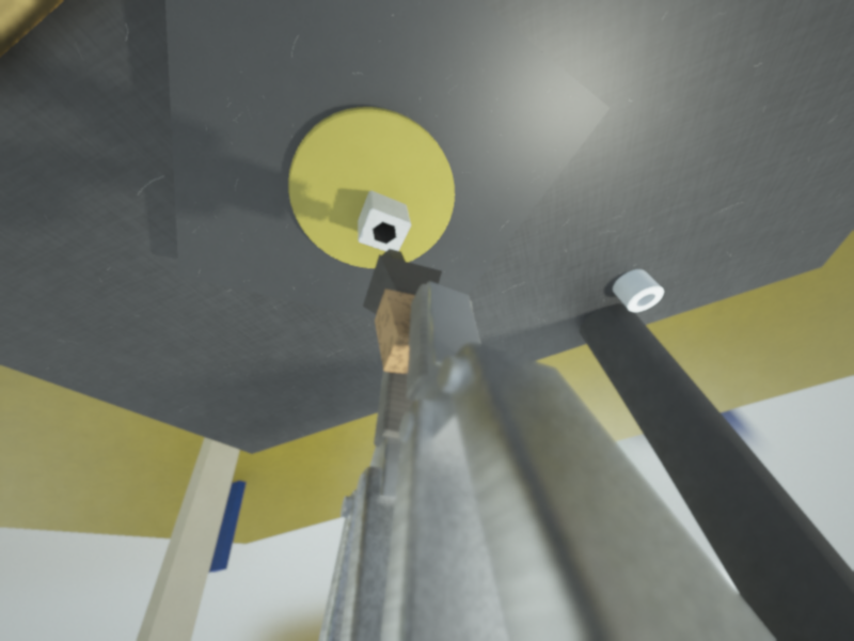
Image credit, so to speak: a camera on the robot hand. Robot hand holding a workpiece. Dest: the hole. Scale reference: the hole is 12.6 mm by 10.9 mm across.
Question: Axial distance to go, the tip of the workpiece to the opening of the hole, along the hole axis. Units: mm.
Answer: 20 mm
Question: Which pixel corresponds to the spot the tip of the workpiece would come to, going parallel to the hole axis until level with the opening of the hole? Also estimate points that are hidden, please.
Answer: (388, 233)
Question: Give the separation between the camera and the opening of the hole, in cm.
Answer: 14.9 cm
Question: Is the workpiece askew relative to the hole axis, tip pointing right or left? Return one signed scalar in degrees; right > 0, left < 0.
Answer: -5
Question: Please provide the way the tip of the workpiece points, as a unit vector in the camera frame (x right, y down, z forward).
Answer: [-0.25, -0.56, 0.79]
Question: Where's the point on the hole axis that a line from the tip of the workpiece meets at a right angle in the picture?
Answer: (387, 259)
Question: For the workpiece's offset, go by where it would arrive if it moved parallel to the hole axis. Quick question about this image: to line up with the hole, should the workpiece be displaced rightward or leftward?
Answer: It should be displaced leftward.
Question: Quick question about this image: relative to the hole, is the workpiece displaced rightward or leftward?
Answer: It's displaced rightward.
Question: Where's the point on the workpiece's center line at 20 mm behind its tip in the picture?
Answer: (399, 281)
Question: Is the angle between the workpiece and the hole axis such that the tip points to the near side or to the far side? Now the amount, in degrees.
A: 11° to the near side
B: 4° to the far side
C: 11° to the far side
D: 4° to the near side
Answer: C
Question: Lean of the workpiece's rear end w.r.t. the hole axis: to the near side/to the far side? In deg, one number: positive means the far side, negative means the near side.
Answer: -11
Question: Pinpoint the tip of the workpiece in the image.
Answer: (391, 259)
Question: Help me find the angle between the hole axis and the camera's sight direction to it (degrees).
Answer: 31
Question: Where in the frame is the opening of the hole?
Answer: (384, 233)
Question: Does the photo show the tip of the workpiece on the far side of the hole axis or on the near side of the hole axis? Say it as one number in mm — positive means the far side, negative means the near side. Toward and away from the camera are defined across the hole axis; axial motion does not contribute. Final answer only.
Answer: 0
